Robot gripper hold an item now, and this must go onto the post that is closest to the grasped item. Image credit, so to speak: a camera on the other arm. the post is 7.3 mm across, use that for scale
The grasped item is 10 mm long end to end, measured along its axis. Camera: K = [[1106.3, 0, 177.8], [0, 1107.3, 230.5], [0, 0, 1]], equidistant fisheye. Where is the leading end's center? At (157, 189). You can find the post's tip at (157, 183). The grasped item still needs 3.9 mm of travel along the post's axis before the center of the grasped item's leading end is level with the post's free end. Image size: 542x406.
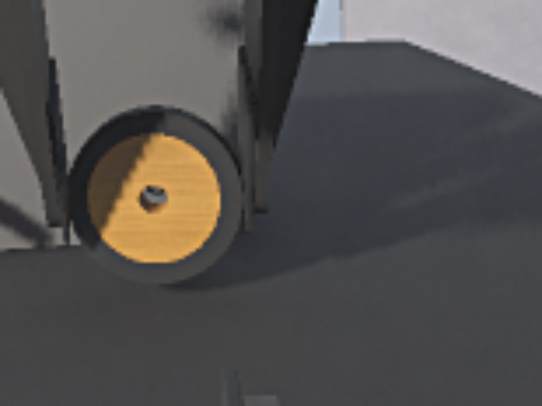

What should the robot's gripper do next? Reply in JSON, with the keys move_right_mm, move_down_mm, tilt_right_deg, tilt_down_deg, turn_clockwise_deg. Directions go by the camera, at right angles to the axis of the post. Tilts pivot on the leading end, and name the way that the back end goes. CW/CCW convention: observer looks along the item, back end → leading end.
{"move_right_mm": 0.0, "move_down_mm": -0.8, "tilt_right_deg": 8, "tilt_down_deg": -1, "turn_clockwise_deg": 0}
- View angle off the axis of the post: 13.1°
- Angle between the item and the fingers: 62.7°
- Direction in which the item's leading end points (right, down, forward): [0.09, -0.28, 0.96]
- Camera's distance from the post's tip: 29.5 cm
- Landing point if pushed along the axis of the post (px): (157, 186)
